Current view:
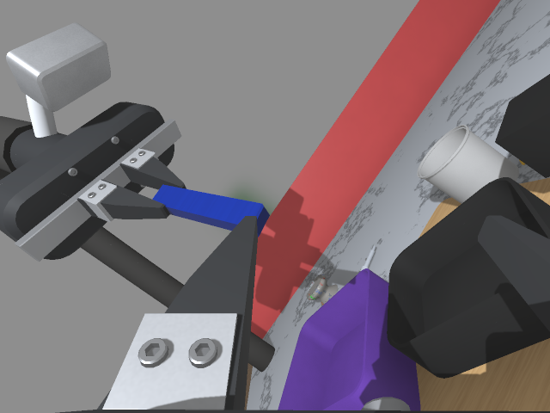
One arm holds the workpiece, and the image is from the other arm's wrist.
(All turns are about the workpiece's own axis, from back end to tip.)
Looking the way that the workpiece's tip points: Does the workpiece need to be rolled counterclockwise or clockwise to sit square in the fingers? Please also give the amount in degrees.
Counterclockwise, 11 degrees
